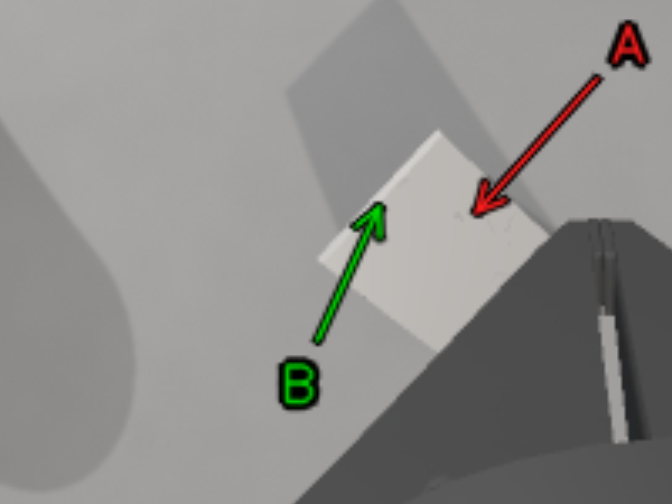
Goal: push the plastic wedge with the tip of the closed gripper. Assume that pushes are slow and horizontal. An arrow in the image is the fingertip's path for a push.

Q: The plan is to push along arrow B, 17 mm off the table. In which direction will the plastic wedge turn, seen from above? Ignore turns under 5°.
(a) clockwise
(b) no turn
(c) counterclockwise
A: a
